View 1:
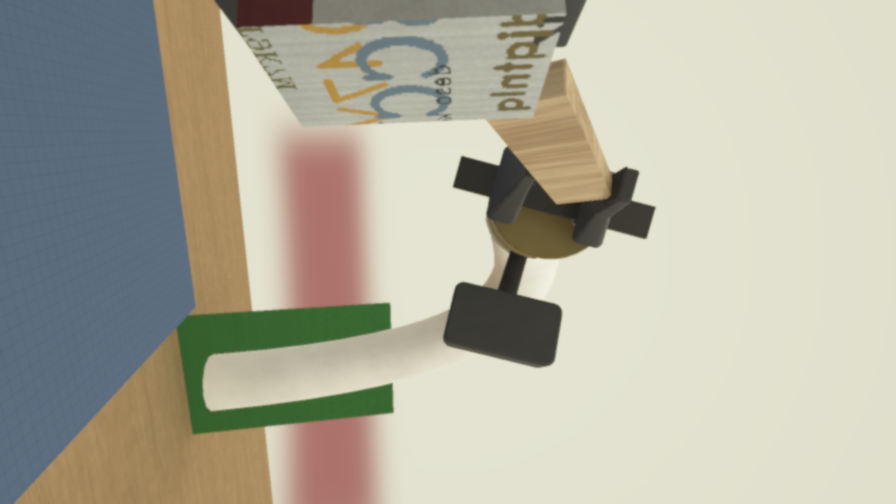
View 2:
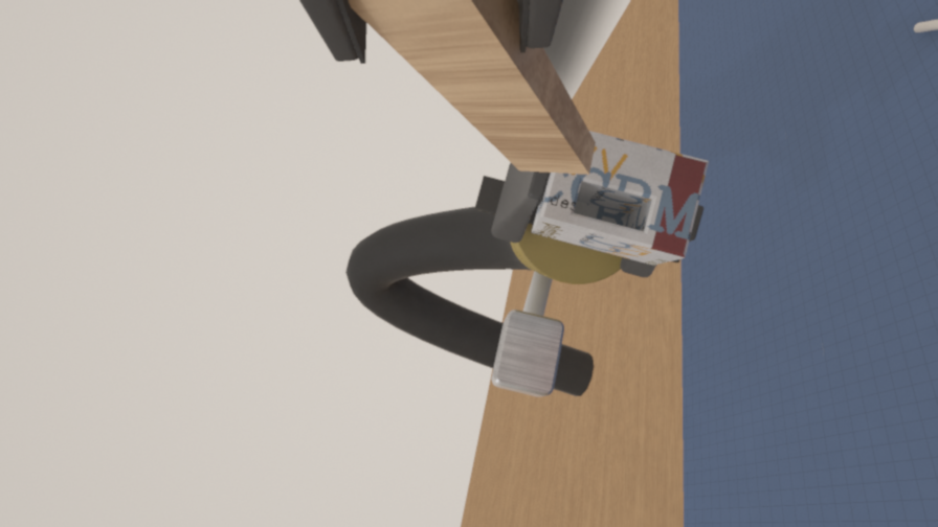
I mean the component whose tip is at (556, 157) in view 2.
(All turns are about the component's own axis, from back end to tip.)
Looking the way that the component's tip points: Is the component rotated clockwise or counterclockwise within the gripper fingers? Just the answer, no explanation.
clockwise
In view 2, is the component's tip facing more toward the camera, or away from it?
away
